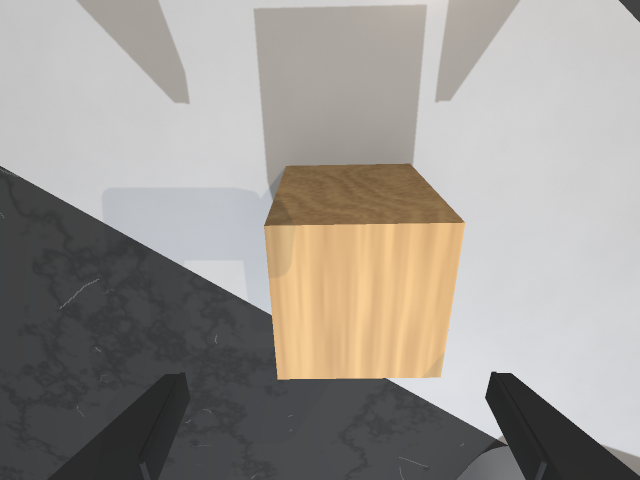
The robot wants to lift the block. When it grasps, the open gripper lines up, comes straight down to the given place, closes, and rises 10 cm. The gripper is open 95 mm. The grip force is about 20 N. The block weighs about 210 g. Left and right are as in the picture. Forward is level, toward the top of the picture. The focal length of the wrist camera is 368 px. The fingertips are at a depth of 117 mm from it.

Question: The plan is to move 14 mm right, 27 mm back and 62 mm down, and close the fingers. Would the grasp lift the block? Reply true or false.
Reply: false

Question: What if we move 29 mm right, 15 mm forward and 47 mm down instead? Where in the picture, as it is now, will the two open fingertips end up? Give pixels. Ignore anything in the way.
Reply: (288, 271) and (516, 270)

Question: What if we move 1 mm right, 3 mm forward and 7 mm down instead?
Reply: (195, 361) and (482, 361)

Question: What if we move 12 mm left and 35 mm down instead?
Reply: (186, 316) and (421, 316)
